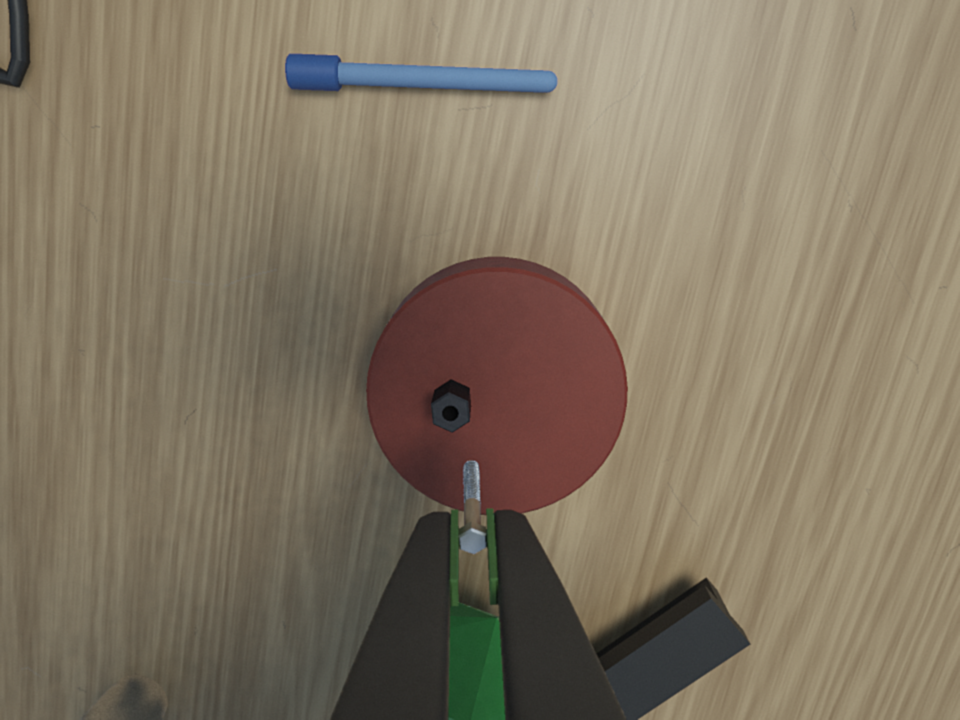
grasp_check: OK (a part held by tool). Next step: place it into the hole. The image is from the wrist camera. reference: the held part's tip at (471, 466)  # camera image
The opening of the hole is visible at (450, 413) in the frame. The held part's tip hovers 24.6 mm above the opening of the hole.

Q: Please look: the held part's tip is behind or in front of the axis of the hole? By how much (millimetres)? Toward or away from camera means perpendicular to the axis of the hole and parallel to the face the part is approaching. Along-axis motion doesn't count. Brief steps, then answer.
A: Leading end at (471, 466), hole at (450, 413)
Gap along the axis ≈ 24.6 mm
Pushed straight in, it lands at (474, 421)
Its miss has a component of 5.8 px away from the viewer
Scale that way ≈ 4.21 px/mm
Offset = 5.8 / 4.21 = 1.4 mm
=> Behind, 1.4 mm
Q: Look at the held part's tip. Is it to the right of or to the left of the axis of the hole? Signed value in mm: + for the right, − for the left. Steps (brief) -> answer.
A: Leading end at (471, 466), hole at (450, 413)
Gap along the axis ≈ 24.6 mm
Pushed straight in, it lands at (474, 421)
Its miss has a component of 24.8 px to the right
Scale that way ≈ 4.47 px/mm
Offset = 24.8 / 4.47 = 5.5 mm
=> 5.5
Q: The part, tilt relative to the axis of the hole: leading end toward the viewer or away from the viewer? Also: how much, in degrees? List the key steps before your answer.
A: If it were straight, the part would be seen about 24° from end-on
It's seen about 33° from end-on
Its rear end leans 33 - 24 = 9° away from the viewer, so its leading end points toward the viewer
=> Toward, 9 degrees
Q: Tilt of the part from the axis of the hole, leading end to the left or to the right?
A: Left
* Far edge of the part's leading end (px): (470, 473)
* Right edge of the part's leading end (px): (479, 467)
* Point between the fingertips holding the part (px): (472, 520)
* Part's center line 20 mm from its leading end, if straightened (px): (468, 515)
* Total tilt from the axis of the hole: 10 degrees
